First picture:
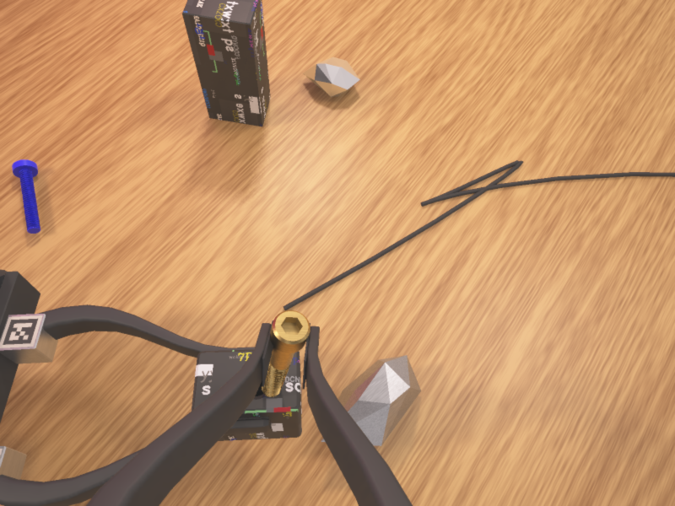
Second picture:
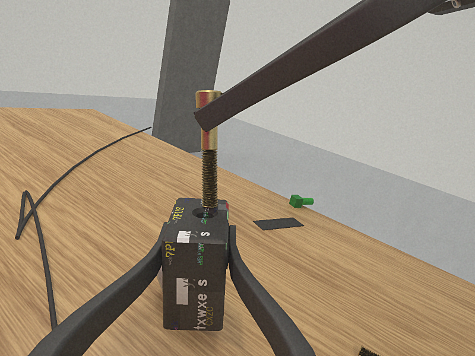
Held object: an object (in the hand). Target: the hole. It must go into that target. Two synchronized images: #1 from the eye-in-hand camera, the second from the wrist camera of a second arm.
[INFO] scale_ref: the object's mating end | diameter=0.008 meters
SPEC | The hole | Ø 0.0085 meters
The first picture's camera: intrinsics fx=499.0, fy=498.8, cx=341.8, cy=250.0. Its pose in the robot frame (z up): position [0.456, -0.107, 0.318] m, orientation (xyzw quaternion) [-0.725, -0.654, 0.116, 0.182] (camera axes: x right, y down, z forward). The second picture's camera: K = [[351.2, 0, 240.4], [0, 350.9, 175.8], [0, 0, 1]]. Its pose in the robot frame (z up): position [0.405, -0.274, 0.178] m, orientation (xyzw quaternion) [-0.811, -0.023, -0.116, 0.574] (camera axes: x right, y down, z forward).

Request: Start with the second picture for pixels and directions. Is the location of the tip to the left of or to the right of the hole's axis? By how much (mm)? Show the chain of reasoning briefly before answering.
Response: Tip at (209, 206), hole at (205, 212)
Gap along the axis ≈ 0.8 mm
Pushed straight in, it lands at (209, 207)
Its miss has a component of 4.7 px right
Scale that way ≈ 2.09 px/mm
Offset = 4.7 / 2.09 = 2.2 mm
So: 2.2 mm right
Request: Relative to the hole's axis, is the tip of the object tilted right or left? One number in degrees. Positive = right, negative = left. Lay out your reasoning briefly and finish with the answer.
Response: Tip at (209, 206)
50 mm back along its center line: (209, 101)
If it were straight, that would be at (213, 102)
The difference has a component of 4.5 px left
At about 2.22 px/mm, that's 4.5 / 2.22 = 2.0 mm
Its rear end leans asin(2.0 / 50) = 2° that way, so its tip points right
So: 2
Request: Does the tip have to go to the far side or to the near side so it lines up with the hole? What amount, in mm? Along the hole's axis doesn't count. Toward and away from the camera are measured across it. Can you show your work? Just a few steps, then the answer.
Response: The second picture: tip at (209, 206), hole at (205, 212)
The first picture: tip at (271, 388), hole at (256, 384)
Let g be the gap along the axis, d the offset away from the second picture's camera, and s the offset to the right in the second picture
s ≈ 2.2 mm
In the second picture it looks 3.3 mm out along the axis: 0.9 g + 0.44 d = 3.3
In the first picture it looks 5.1 mm across the axis (right is positive): 0.97 d - 0.25 s = 5.1
Solving: g = 0.8 mm, d = 5.8 mm
So: 5.8 mm to the near side
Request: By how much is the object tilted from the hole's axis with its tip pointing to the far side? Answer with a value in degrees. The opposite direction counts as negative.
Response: -11
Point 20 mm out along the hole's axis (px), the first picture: (252, 367)
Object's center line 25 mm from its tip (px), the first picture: (279, 363)
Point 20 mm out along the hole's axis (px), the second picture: (206, 172)
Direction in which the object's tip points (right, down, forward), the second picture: [-0.01, 0.99, 0.16]
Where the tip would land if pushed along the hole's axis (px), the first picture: (271, 388)
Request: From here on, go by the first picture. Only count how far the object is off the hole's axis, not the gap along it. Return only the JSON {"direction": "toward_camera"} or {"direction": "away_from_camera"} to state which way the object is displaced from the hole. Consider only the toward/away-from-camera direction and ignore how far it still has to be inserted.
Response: {"direction": "toward_camera"}
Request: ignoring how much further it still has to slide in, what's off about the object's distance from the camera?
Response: it's too close
